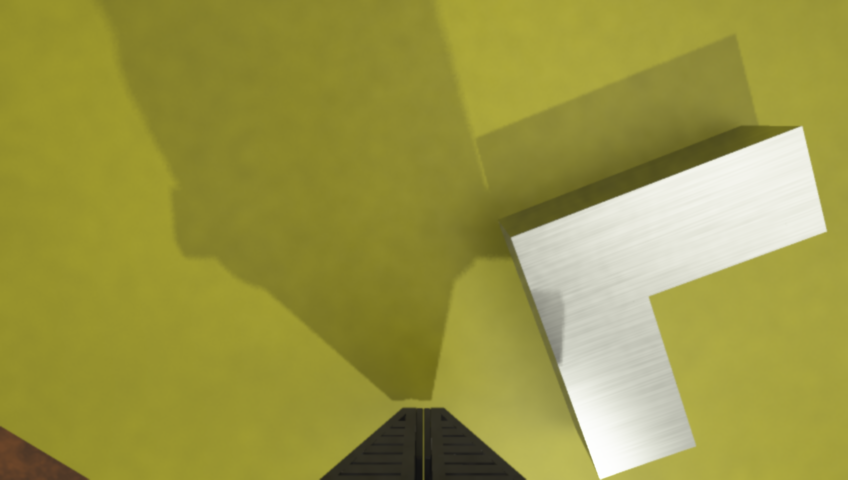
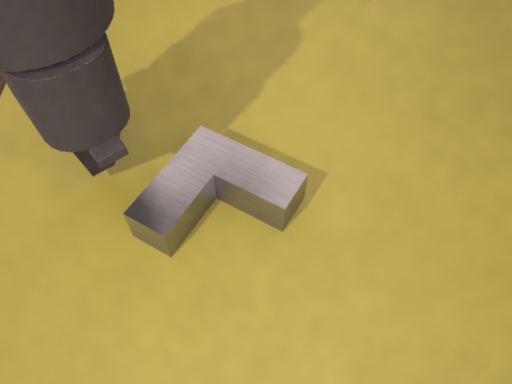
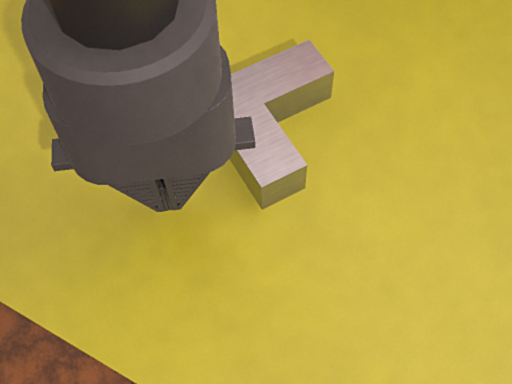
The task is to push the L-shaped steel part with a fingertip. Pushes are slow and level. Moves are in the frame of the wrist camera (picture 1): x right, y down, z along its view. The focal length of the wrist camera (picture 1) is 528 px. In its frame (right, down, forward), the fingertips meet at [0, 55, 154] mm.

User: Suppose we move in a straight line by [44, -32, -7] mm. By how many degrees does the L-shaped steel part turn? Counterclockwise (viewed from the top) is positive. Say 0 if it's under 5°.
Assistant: 0
